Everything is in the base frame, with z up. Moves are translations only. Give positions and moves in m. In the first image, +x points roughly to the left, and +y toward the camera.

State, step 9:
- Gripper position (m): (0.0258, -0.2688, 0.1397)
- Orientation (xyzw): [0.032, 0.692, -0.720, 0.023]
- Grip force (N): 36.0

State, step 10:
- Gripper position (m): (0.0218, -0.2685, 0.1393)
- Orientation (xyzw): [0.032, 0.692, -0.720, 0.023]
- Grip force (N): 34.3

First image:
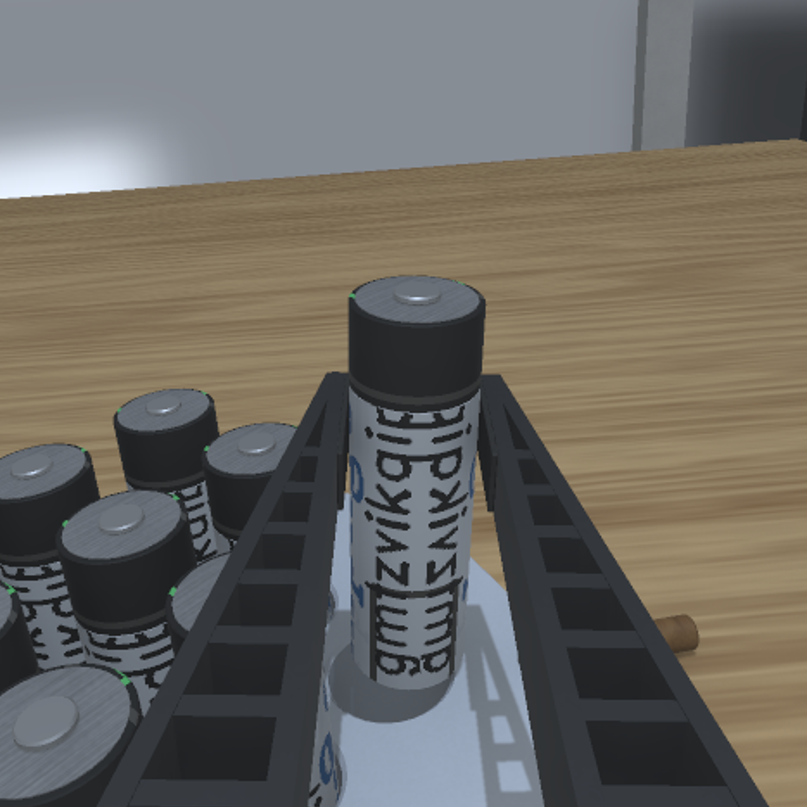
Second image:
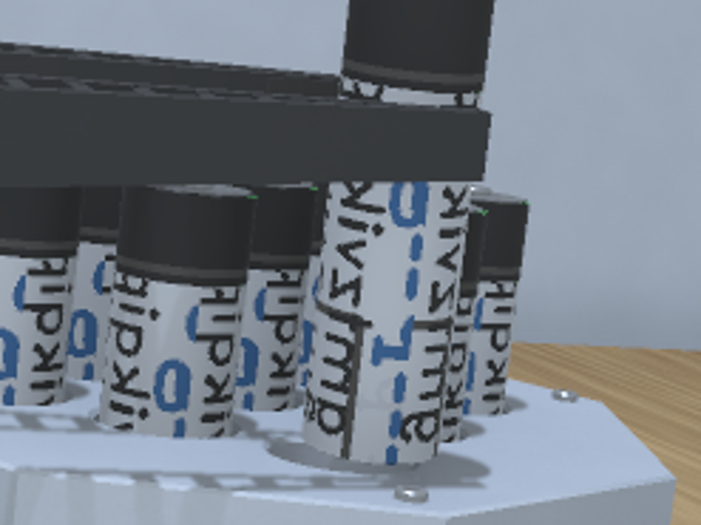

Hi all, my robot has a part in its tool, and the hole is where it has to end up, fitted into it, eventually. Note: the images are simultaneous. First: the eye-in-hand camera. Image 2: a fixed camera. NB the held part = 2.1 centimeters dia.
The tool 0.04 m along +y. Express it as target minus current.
(0.0000, 0.0400, 0.0000)
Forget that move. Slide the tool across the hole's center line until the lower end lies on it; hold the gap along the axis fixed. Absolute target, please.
(0.0254, -0.2655, 0.1393)
